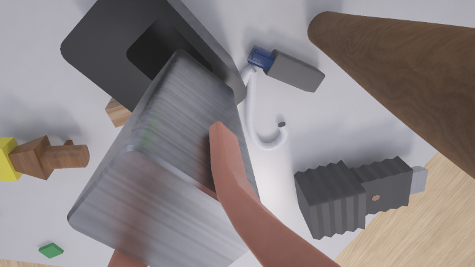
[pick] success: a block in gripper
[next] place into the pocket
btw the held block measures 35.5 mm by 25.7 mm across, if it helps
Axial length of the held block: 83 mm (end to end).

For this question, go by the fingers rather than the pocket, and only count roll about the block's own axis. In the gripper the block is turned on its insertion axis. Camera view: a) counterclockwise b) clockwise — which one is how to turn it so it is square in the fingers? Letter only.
b
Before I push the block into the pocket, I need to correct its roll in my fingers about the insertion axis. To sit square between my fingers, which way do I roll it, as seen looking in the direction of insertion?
Clockwise
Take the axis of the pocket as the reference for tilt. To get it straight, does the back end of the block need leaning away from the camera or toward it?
Away from the camera
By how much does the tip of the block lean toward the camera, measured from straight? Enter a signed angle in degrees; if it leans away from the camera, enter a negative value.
-3°
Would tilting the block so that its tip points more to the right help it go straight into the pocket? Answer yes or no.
no
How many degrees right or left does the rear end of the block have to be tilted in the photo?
4° right.
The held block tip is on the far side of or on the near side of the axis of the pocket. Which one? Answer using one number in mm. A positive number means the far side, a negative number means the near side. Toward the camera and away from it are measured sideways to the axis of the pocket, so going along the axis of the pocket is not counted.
9.6
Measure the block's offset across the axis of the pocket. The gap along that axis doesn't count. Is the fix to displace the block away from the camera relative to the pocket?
No
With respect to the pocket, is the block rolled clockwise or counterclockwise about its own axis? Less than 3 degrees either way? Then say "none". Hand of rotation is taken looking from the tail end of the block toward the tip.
counterclockwise
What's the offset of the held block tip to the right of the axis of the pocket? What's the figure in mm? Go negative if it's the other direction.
12.0
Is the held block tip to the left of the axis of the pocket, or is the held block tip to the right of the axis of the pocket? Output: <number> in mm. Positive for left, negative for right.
-12.0
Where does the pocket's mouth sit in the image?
(170, 62)
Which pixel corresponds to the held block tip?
(192, 88)
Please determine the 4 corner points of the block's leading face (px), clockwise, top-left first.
(179, 48), (233, 91), (203, 124), (150, 85)
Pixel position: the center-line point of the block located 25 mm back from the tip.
(189, 109)
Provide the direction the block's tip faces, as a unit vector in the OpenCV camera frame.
[-0.01, -0.42, 0.91]
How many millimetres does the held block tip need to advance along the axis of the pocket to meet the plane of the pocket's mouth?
7.5 mm
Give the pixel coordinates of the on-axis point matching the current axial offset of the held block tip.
(169, 67)
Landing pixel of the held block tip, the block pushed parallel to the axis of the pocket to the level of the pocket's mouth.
(192, 82)
